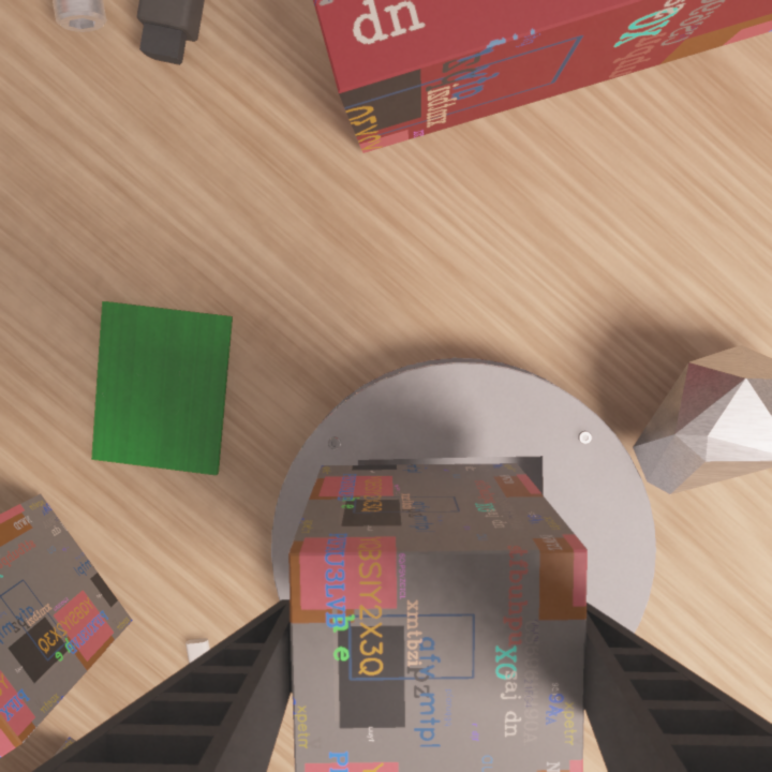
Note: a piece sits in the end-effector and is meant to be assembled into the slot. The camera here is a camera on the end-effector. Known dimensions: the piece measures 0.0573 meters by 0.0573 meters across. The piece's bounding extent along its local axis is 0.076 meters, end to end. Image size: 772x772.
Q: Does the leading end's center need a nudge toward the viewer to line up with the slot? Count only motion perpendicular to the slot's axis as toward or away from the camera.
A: No
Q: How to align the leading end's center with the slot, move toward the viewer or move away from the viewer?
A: Away
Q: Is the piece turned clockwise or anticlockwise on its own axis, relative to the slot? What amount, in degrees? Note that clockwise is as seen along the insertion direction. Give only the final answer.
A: Clockwise, 1 degree
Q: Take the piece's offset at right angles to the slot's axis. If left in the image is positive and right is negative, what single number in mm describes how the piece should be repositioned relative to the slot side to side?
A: -10.2 mm
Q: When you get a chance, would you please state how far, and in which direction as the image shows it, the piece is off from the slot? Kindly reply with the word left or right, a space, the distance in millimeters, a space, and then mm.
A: left 10.2 mm
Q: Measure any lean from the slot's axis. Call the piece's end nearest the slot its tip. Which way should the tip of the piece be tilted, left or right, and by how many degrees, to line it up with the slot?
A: Right, 3 degrees
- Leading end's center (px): x=419, y=558
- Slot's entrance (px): x=451, y=547
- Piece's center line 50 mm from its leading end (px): x=430, y=633
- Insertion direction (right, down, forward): [0.05, -0.12, 0.99]
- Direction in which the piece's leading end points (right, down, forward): [0.00, -0.11, 0.99]
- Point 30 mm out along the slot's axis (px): x=455, y=582
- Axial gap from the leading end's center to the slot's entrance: 22.5 mm
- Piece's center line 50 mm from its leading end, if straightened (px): x=418, y=634
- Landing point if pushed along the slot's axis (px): x=419, y=534
